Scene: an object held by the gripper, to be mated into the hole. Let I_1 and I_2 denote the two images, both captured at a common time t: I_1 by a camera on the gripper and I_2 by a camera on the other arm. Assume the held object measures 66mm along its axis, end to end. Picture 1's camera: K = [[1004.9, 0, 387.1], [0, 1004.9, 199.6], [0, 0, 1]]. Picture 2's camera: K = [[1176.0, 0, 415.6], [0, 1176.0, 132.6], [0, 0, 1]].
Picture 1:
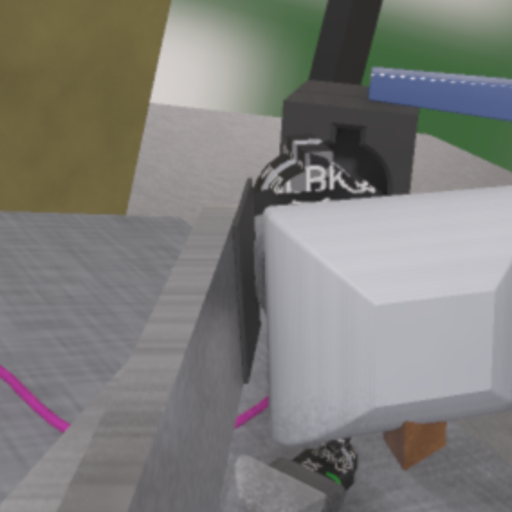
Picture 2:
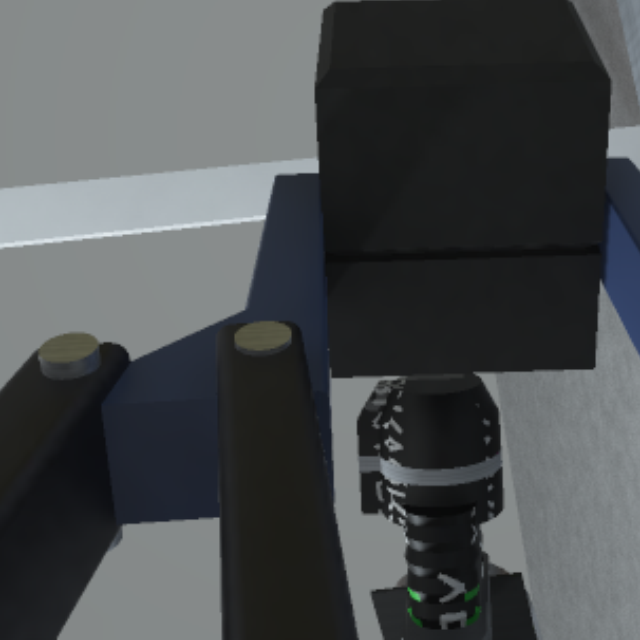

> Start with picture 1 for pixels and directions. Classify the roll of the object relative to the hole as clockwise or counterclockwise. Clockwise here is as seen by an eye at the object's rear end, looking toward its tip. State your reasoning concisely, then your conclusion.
Across its tip, its midline runs from [259, 193] to [327, 187]
Matched to the hole, that would run from [259, 189] to [327, 191]
So it's rolled about 6° counterclockwise
So: counterclockwise
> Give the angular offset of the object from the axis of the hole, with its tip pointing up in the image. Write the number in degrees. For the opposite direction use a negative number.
4
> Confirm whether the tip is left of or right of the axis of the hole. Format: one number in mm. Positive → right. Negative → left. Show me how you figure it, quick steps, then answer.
Tip at [293, 190], hole at [342, 187]
Gap along the axis ≈ 15.5 mm
Pushed straight in, it lands at [305, 172]
Its miss has a component of 37.0 px left
Scale that way ≈ 5.37 px/mm
Offset = 37.0 / 5.37 = 6.9 mm
So: -6.9
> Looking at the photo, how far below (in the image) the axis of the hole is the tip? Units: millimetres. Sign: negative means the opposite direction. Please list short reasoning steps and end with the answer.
Tip at [293, 190], hole at [342, 187]
Gap along the axis ≈ 15.5 mm
Pushed straight in, it lands at [305, 172]
Its miss has a component of 14.7 px up in the image
Scale that way ≈ 5.28 px/mm
Offset = 14.7 / 5.28 = 2.8 mm
So: -2.8
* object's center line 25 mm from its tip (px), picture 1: [333, 235]
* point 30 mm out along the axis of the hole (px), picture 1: [325, 228]
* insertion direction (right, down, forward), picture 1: [0.05, -0.22, 0.97]
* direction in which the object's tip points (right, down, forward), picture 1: [-0.32, -0.27, 0.91]
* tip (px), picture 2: [436, 381]
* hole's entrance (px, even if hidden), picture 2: [455, 312]
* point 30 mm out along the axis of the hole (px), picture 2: [456, 503]
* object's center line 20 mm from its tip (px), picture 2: [444, 529]
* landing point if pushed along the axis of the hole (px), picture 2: [435, 282]
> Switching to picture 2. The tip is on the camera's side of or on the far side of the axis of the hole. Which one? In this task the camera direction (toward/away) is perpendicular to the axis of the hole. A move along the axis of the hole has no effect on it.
far side
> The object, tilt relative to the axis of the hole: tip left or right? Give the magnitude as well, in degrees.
3 degrees left
